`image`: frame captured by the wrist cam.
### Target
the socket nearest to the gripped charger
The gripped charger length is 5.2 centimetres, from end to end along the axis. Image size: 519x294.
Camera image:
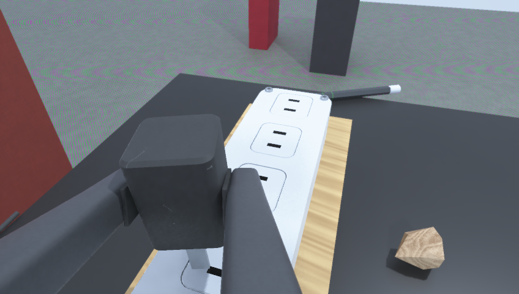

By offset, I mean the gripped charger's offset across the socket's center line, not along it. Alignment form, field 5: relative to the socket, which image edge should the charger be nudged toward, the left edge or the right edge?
Right edge
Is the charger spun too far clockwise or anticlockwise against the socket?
anticlockwise
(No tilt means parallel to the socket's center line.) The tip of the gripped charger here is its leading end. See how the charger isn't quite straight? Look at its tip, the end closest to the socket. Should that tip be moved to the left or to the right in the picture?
Left
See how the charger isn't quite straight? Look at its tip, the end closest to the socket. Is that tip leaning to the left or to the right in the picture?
Right
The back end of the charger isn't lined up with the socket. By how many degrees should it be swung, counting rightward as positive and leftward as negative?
+4°
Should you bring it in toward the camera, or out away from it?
In toward the camera
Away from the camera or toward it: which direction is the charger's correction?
Toward the camera.
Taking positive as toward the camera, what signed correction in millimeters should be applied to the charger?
+2 mm
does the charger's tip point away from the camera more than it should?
no
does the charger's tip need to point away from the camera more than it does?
yes
